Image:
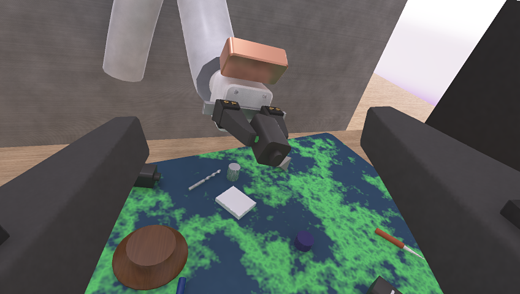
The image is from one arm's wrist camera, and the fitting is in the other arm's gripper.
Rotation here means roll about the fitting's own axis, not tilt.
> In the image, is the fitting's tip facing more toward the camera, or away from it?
Toward

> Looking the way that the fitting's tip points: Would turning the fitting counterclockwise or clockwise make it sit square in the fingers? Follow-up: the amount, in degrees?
Clockwise, 10°
